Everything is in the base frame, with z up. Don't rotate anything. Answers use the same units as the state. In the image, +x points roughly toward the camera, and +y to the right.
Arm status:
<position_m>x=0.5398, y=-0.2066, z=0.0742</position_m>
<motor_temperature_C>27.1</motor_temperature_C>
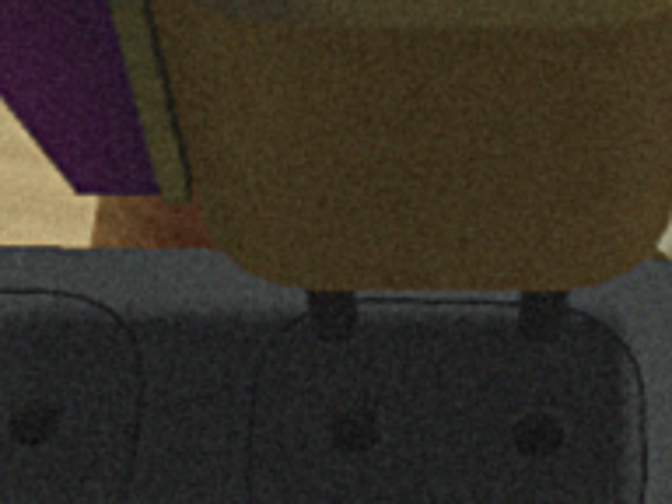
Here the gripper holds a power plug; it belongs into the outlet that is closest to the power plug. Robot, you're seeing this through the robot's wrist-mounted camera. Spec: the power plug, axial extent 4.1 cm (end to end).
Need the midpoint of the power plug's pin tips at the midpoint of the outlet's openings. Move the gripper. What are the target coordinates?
x=0.5402, y=-0.2055, z=0.0596
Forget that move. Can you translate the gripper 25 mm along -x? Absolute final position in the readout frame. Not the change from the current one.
x=0.5148, y=-0.2066, z=0.0742
